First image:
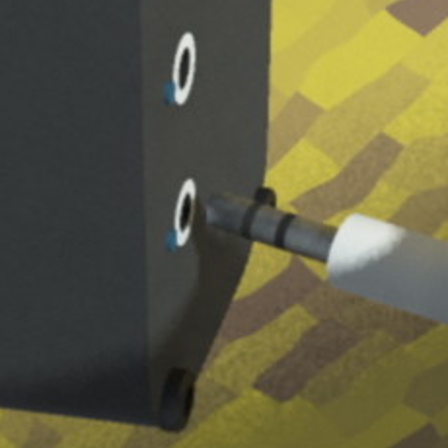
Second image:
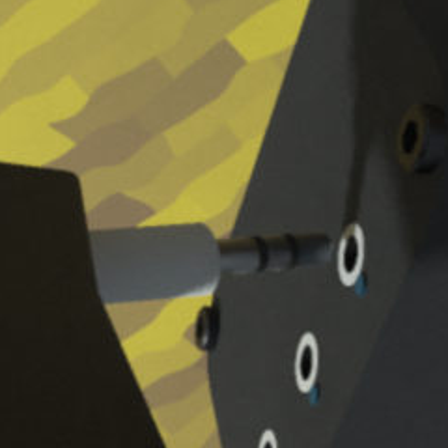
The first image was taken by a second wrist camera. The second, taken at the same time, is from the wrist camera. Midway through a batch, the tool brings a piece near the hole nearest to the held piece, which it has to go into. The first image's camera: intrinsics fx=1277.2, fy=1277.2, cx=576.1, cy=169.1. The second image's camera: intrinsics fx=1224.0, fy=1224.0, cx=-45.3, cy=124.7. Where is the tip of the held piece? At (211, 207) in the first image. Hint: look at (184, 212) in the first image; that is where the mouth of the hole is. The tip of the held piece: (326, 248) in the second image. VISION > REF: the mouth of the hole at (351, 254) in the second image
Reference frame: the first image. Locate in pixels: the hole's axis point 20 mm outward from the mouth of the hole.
(398, 240)

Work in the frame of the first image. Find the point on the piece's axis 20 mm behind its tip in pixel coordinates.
(405, 269)

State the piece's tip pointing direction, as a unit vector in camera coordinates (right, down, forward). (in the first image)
[-0.94, -0.27, 0.22]

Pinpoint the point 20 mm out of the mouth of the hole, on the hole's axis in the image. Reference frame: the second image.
(154, 228)

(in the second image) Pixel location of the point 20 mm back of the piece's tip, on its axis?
(145, 263)

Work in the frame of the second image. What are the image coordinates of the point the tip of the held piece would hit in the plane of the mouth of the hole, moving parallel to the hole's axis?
(347, 251)

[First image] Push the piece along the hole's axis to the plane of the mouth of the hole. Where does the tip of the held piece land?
(187, 204)

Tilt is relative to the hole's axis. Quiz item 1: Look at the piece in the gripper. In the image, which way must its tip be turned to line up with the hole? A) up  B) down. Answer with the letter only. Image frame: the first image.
B

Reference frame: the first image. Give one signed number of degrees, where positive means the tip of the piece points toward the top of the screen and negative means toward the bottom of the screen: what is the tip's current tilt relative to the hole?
9

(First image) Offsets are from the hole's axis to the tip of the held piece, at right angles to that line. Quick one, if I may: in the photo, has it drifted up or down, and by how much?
Up, 0.8 mm

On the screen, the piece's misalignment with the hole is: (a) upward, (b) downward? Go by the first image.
(a) upward

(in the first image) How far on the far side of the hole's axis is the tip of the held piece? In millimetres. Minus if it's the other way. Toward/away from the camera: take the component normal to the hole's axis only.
+0.6

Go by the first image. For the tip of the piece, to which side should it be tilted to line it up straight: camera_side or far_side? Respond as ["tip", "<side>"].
["tip", "camera_side"]

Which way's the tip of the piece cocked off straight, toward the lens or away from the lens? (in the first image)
Away

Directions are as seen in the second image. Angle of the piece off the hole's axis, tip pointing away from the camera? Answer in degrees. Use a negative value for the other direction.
+14
